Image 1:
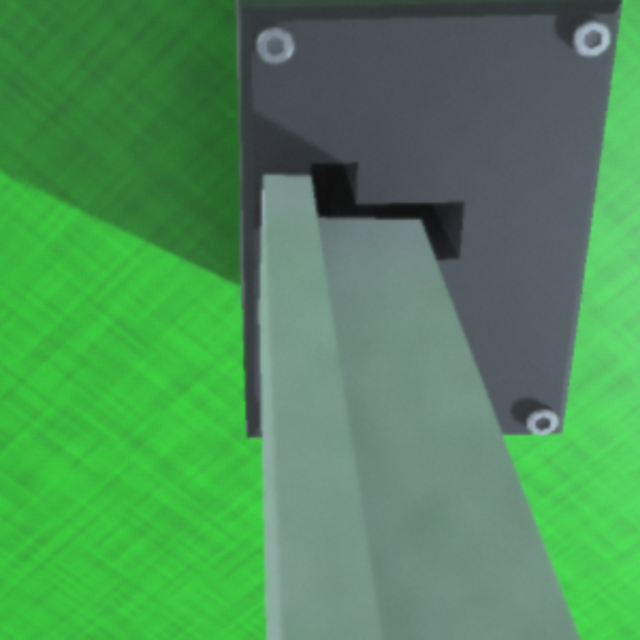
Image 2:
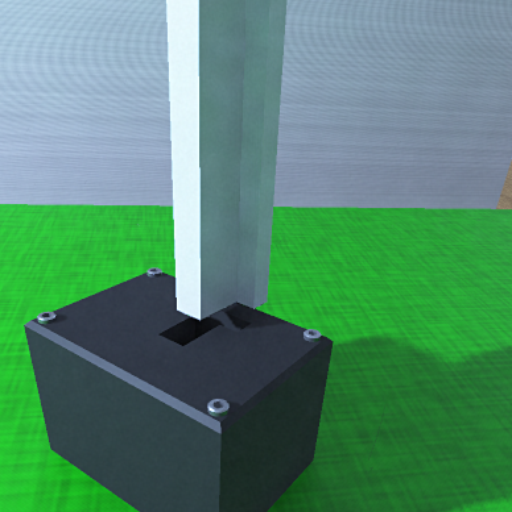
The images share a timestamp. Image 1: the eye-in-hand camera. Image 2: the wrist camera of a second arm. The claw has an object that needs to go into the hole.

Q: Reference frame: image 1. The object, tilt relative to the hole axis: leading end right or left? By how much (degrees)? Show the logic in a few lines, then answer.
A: Leading end at x=338, y=243
50 mm back along its center line: x=379, y=458
If it were straight, that would be at x=391, y=447
The difference has a component of 14.7 px left
At about 8.64 px/mm, that's 14.7 / 8.64 = 1.7 mm
Its tail end leans asin(1.7 / 50) = 2° that way, so its leading end points right
So: right, 2 deg

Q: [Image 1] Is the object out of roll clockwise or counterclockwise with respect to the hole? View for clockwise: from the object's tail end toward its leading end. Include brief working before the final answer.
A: Across its leading end, its midline runs from x=268, y=241 to x=409, y=244
Matched to the hole, that would run from x=268, y=243 to x=409, y=243
So it's rolled about 2° clockwise
So: clockwise

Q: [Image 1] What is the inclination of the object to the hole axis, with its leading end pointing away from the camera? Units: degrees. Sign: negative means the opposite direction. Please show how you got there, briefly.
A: If it were straight, the object would be seen about 29° from end-on
It's seen about 30° from end-on
Its tail end leans 30 - 29 = 1° farther from the camera, so its leading end points closer to the camera
So: -1

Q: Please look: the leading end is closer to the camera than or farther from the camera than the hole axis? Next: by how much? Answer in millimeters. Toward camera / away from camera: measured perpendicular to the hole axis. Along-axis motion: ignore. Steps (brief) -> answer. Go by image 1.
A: Image 1: leading end at x=338, y=243, hole at x=385, y=232
Image 2: leading end at x=214, y=305, hole at x=197, y=324
Let g be the gap along the axis, d the offset away from image 1's camera, and s the offset to the right in image 1
s ≈ -8.2 mm
In image 1 it looks -0.9 mm out along the axis: 0.48 g + 0.87 d + 0.05 s = -0.9
In image 2 it looks 6.9 mm out along the axis: 0.86 g + 0.2 d - 0.46 s = 6.9
Solving: g = 4.3 mm, d = -2.9 mm
So: closer, 2.9 mm
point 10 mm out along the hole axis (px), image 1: x=396, y=260
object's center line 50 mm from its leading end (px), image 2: x=216, y=154
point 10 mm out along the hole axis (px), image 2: x=197, y=298
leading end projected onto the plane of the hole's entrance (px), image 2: x=214, y=316
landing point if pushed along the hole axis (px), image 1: x=335, y=231

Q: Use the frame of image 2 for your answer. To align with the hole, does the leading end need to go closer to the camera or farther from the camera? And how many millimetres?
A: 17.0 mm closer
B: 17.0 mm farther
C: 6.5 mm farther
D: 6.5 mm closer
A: D

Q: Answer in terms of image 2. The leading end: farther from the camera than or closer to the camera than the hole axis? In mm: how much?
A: farther, 6.5 mm
